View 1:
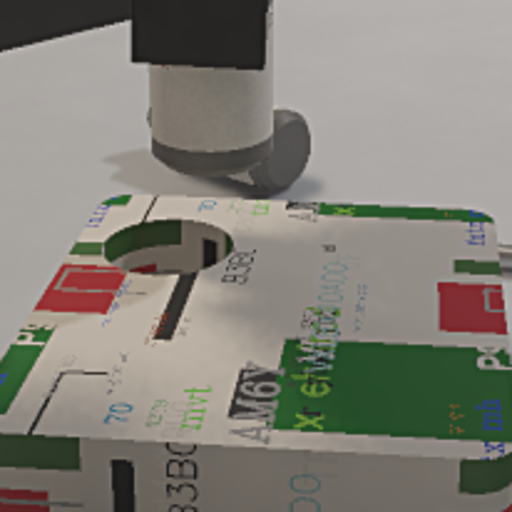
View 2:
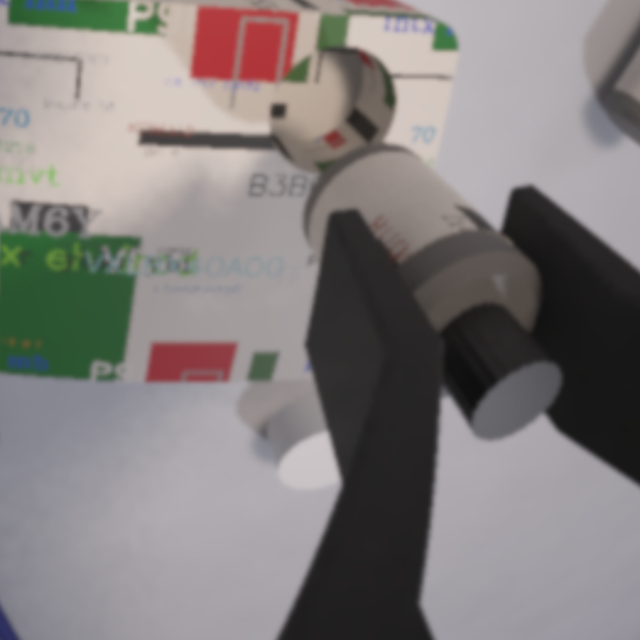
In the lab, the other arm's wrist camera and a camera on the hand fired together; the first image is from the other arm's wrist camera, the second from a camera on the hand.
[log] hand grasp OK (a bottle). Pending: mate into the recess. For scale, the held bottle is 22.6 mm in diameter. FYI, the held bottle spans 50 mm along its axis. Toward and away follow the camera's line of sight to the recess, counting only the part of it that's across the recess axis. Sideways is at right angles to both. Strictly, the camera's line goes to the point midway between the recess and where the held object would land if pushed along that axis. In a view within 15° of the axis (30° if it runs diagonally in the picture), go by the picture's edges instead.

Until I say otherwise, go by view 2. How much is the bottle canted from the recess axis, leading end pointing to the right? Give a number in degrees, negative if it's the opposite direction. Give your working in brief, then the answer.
Leading end at x=364, y=201
30 mm back along its center line: x=444, y=305
If it were straight, that would be at x=444, y=305
The difference has a component of 0.0 px to the right
At about 7.98 px/mm, that's 0.0 / 7.98 = 0.0 mm
Its rear end leans asin(0.0 / 30) = 0° that way
Answer: 0
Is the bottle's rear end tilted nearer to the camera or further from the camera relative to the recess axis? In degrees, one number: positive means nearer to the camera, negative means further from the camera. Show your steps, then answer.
If it were straight, the bottle would be seen about 36° from end-on
It's seen about 36° from end-on
Its rear end leans 36 - 36 = 0°
Answer: 0
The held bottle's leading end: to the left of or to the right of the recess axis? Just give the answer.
Left
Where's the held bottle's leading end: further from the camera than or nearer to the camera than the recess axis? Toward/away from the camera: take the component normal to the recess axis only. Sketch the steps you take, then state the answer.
View 2: leading end at x=364, y=201, recess at x=334, y=112
View 1: leading end at x=212, y=158, recess at x=168, y=245
Let g be the gap along the axis, d the offset away from view 2's camera, and s the offset to the right in view 2
s ≈ -6.1 mm
In view 2 it looks 14.3 mm out along the axis: 0.49 g + 0.87 d + 0.04 s = 14.3
In view 1 it looks 16.0 mm out along the axis: 0.9 g + 0.25 d + 0.35 s = 16.0
Solving: g = 18.4 mm, d = 6.4 mm
Answer: Further
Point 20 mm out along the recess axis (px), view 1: x=165, y=148
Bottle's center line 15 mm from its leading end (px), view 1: x=211, y=81
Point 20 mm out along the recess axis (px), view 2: x=376, y=156
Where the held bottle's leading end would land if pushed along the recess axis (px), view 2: x=329, y=157
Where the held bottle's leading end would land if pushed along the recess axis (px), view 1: x=214, y=246
